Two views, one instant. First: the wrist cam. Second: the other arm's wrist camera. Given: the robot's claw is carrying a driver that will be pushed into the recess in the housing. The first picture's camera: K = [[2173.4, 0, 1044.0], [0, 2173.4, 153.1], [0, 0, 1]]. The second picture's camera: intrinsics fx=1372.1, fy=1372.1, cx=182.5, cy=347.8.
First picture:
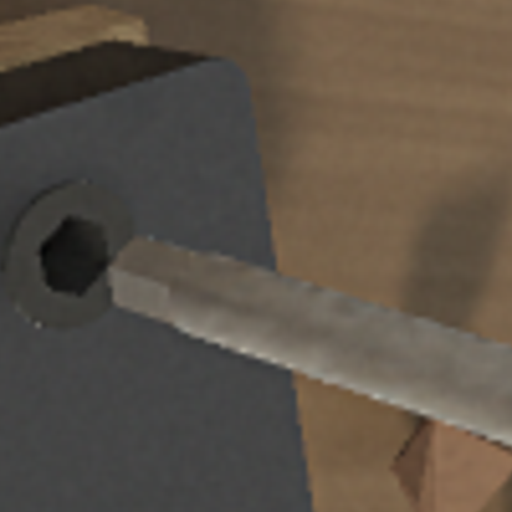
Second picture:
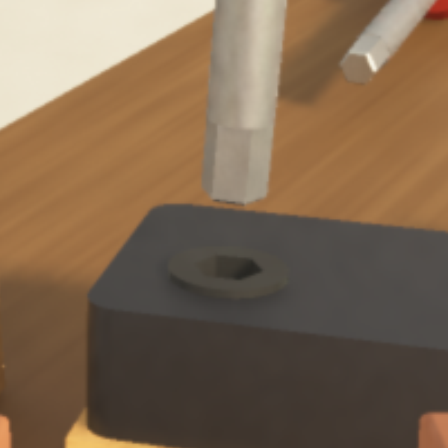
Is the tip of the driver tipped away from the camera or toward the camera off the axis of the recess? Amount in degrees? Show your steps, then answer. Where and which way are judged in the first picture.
If it were straight, the driver would be seen about 40° from end-on
It's seen about 40° from end-on
Its back end leans 40 - 40 = 0°
Answer: 0°

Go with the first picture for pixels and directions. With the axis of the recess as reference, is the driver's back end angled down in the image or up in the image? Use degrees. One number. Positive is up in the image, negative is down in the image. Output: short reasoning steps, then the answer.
Tip at (138, 272)
30 mm back along its center line: (341, 339)
If it were straight, that would be at (349, 323)
The difference has a component of 16.9 px down in the image
At about 10.57 px/mm, that's 16.9 / 10.57 = 1.6 mm
Its back end leans asin(1.6 / 30) = 3° that way, so its tip points up in the image
Answer: -3
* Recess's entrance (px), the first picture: (75, 256)
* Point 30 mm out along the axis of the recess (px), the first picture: (277, 305)
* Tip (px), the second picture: (233, 195)
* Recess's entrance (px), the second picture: (228, 267)
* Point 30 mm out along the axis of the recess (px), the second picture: (241, 32)
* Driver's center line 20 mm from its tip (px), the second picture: (247, 37)
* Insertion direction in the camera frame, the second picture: [-0.04, 0.91, 0.42]
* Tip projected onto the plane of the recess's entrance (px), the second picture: (229, 266)
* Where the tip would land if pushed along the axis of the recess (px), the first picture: (76, 257)
